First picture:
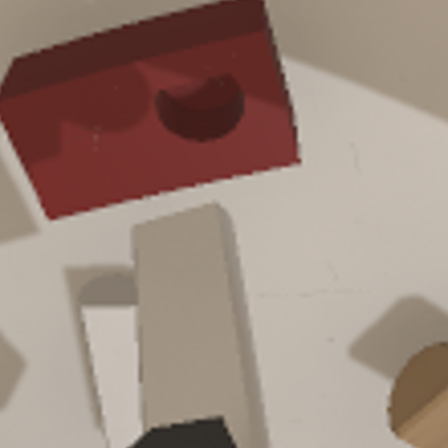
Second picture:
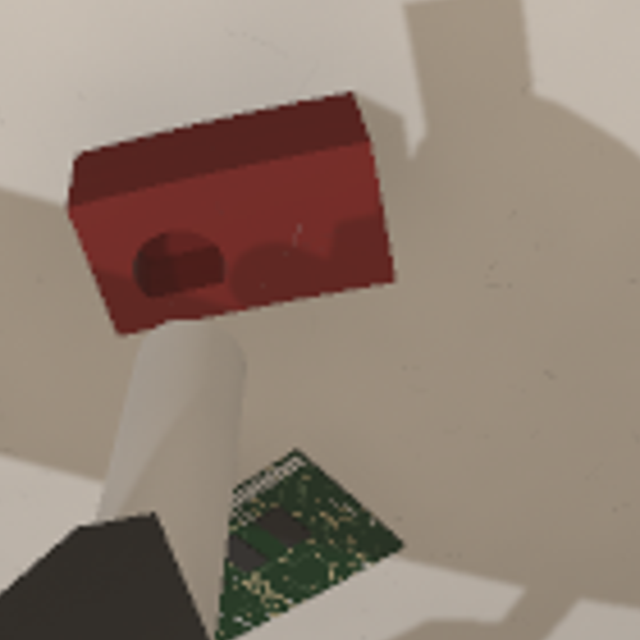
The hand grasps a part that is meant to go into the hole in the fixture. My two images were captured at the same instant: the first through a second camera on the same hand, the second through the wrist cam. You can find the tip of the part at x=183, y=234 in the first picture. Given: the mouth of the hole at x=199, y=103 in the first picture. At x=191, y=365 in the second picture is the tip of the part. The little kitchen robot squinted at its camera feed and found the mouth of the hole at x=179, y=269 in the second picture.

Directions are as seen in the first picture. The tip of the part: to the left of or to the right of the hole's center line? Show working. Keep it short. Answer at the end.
Tip at x=183, y=234, hole at x=199, y=103
Gap along the axis ≈ 33.0 mm
Pushed straight in, it lands at x=190, y=130
Its miss has a component of 7.2 px to the left
Scale that way ≈ 5.63 px/mm
Offset = 7.2 / 5.63 = 1.3 mm
=> left
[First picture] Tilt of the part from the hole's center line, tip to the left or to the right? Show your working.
Tip at x=183, y=234
30 mm back along its center line: x=199, y=380
If it were straight, that would be at x=173, y=370
The difference has a component of 26.4 px to the right
At about 7.75 px/mm, that's 26.4 / 7.75 = 3.4 mm
Its rear end leans asin(3.4 / 30) = 7° that way, so its tip points to the left
=> left
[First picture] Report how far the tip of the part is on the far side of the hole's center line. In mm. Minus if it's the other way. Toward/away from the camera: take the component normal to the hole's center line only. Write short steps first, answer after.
The first picture: tip at x=183, y=234, hole at x=199, y=103
The second picture: tip at x=191, y=365, hole at x=179, y=269
Let g be the gap along the axis, d the offset away from the first picture's camera, and s the offset to the right in the first picture
s ≈ -1.3 mm
In the first picture it looks 20.1 mm out along the axis: 0.46 g + 0.89 d + 0.01 s = 20.1
In the second picture it looks 13.6 mm out along the axis: 0.55 g - 0.83 d - 0.06 s = 13.6
Solving: g = 33.0 mm, d = 5.6 mm
=> 5.6
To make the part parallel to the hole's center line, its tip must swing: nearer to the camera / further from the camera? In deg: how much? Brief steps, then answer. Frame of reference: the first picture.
Tip at x=183, y=234
30 mm back along its center line: x=199, y=380
If it were straight, that would be at x=173, y=370
The difference has a component of 9.9 px further from the camera
At about 5.52 px/mm, that's 9.9 / 5.52 = 1.8 mm
Its rear end leans asin(1.8 / 30) = 3° that way, so its tip points nearer to the camera
=> 3° further
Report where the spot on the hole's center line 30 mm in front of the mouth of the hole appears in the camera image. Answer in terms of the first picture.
x=194, y=193
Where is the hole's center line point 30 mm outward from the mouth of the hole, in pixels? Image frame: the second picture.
x=179, y=381
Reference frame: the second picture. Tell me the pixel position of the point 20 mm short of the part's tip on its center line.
x=175, y=454
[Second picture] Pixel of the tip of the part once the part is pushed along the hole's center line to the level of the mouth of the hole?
x=189, y=242
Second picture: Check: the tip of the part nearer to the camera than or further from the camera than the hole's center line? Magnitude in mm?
5.5 mm nearer
